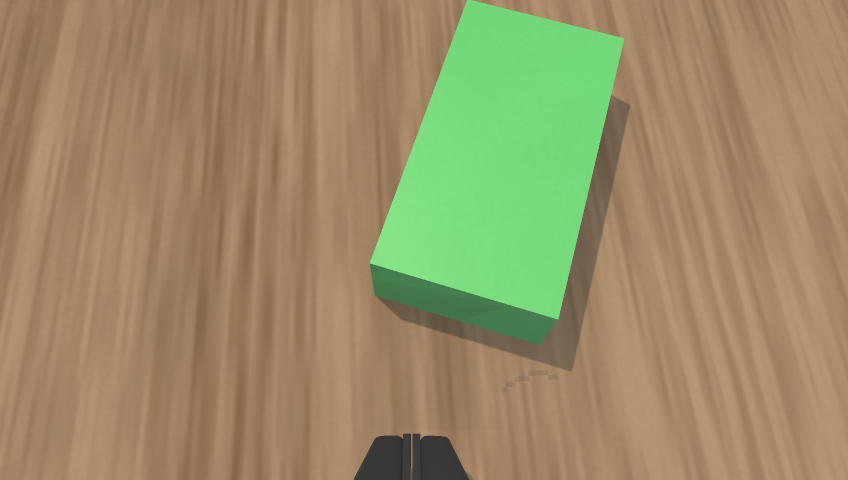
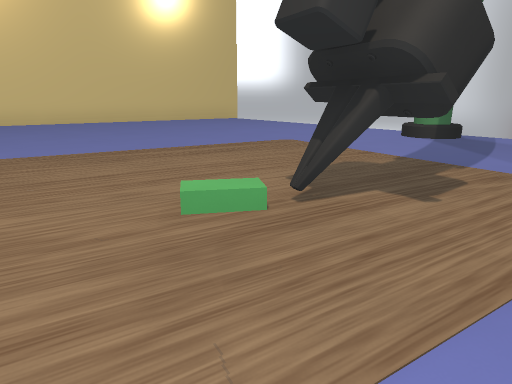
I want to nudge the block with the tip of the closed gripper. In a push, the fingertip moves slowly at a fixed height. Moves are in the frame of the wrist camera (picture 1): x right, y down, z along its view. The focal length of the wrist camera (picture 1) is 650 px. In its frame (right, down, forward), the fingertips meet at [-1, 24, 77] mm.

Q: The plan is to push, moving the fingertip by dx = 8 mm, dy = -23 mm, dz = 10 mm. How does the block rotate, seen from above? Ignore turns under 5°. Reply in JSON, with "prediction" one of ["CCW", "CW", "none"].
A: {"prediction": "none"}

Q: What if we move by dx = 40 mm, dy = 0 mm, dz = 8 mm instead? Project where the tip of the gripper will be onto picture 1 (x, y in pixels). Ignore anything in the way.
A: [715, 427]

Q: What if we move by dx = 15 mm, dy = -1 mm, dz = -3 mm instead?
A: [540, 445]
